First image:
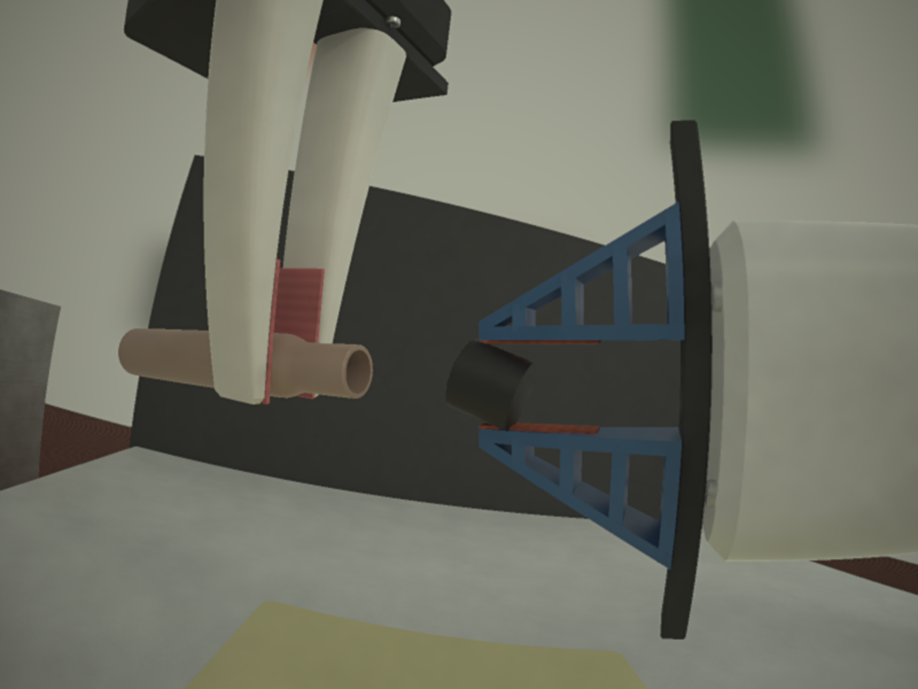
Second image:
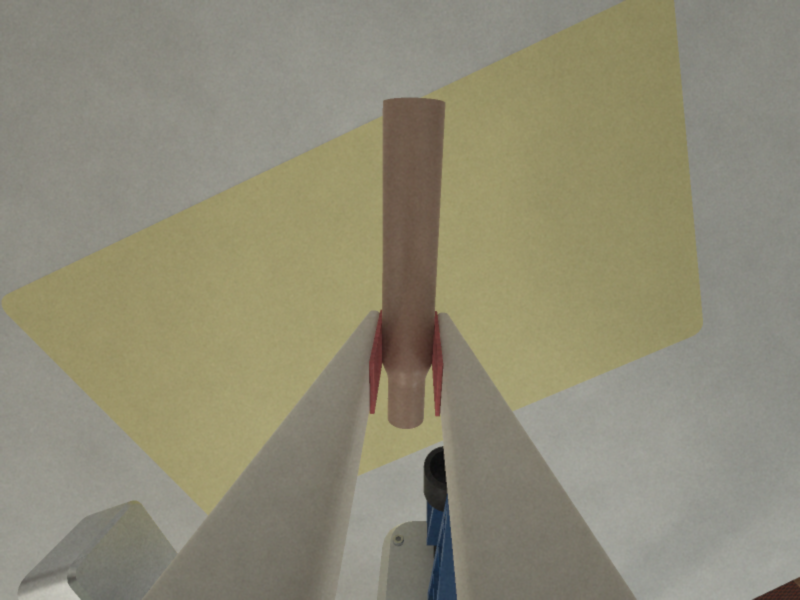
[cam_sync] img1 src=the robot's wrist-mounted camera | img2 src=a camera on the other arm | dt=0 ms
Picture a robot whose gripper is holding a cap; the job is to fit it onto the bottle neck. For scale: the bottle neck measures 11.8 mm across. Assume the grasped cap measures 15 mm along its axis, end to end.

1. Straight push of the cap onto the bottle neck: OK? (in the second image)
No. Swing the cap's back end 18 deg closer to the camera, pivoting on its leading end. Move the cap 14.8 mm left. Then guide it straight on.
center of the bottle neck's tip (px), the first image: (358, 371)
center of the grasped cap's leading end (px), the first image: (462, 372)
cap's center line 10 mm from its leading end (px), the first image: (502, 389)
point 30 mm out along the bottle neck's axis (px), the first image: (487, 381)
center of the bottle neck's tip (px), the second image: (405, 418)
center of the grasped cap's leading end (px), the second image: (447, 466)
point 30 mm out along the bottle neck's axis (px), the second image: (403, 491)
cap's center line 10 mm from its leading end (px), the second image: (446, 482)
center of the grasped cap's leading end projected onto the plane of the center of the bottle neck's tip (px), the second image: (451, 420)
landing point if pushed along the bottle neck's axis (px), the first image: (393, 368)
